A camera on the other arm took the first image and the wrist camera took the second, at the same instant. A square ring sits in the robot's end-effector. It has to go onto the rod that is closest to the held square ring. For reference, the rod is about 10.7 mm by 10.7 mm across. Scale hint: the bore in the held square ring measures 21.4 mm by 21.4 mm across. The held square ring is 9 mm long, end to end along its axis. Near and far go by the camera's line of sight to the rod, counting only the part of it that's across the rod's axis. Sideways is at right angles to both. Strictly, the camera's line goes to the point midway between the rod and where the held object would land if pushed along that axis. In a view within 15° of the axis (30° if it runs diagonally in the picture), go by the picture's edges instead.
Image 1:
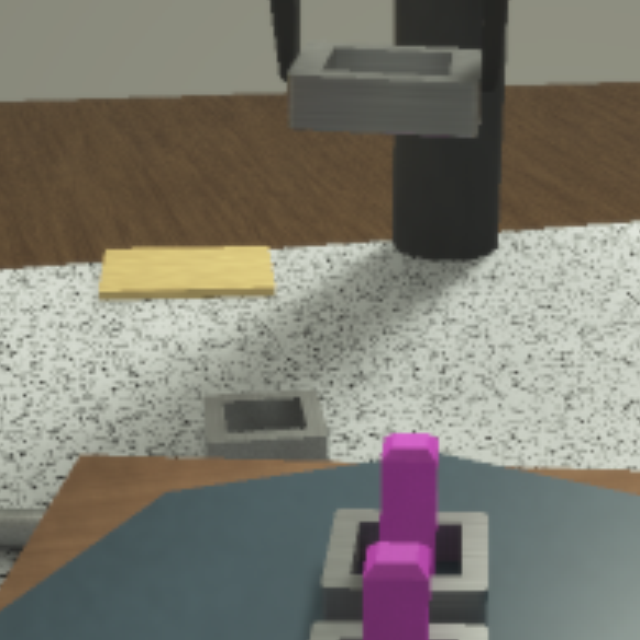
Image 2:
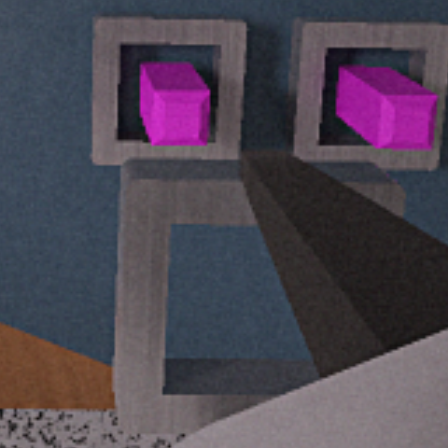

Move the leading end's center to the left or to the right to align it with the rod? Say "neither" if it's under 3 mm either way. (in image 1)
right
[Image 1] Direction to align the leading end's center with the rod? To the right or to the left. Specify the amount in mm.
5 mm right
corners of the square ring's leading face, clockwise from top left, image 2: (120, 157), (380, 160), (357, 396), (112, 394)
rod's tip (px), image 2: (182, 120)
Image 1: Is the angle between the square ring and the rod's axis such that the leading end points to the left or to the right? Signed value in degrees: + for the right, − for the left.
-0.1
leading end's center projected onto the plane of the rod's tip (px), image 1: (385, 439)
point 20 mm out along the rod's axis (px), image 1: (412, 345)
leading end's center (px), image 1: (389, 113)
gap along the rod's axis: 64 mm
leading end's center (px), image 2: (243, 280)
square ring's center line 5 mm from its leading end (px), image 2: (250, 297)
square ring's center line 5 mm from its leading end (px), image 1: (389, 85)
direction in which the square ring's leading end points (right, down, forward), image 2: [-0.03, -0.23, 0.97]
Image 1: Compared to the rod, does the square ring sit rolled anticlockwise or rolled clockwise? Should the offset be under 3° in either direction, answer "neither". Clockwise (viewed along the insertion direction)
neither
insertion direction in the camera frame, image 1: [-0.06, 0.92, 0.38]
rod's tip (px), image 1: (410, 440)
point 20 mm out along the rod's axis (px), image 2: (196, 149)
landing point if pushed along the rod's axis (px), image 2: (180, 145)
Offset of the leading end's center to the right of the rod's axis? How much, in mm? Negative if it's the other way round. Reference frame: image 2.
-2
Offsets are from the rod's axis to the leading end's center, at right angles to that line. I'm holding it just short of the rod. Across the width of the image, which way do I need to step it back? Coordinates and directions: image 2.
To the right.
